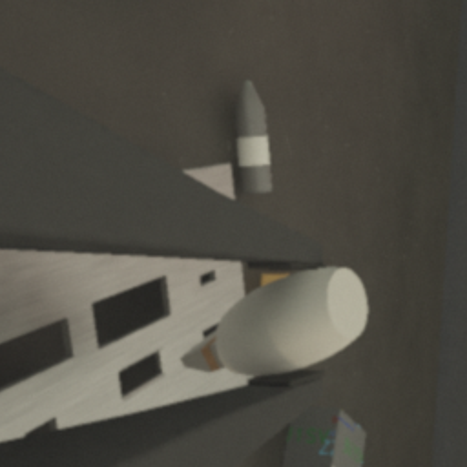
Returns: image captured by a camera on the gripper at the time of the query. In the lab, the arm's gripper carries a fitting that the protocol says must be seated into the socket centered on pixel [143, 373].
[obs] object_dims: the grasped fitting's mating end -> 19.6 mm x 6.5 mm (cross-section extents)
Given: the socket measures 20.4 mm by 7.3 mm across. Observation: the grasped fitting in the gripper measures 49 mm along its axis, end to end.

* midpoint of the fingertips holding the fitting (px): x=305, y=319
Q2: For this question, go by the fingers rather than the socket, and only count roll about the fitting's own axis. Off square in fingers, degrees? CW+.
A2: -20.8°
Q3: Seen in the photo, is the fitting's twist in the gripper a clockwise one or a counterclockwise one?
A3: It's a counterclockwise twist.
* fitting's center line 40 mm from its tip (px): x=316, y=313
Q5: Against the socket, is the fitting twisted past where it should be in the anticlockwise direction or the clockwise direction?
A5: anticlockwise
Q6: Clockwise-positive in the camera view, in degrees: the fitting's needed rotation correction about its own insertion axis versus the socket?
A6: 7.2°
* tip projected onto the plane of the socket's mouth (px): x=135, y=354
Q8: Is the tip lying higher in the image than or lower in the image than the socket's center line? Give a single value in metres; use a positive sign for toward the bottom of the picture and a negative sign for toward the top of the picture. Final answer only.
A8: -0.005
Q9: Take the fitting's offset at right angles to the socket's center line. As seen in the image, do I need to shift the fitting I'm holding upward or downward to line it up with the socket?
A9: downward
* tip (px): x=189, y=356
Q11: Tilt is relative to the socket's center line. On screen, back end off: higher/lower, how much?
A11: Higher, 16.9°
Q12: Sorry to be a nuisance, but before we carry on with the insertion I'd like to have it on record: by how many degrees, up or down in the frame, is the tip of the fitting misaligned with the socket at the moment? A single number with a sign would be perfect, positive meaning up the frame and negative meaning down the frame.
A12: -16.9°
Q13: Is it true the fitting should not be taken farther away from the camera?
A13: No
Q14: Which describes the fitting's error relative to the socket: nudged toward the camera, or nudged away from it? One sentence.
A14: It's nudged toward the camera.
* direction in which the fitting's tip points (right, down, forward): [-0.88, 0.30, 0.37]
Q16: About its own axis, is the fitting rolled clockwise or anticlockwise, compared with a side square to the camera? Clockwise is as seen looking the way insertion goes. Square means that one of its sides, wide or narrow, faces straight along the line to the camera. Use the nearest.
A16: anticlockwise
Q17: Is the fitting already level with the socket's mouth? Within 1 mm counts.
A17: no
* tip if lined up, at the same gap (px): x=196, y=375
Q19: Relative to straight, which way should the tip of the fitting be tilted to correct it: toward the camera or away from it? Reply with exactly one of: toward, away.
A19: toward
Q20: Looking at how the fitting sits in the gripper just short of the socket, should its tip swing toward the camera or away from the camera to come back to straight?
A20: Its tip should swing 6.8° toward the camera.
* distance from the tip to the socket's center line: 0.007 m
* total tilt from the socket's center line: 18.2 degrees
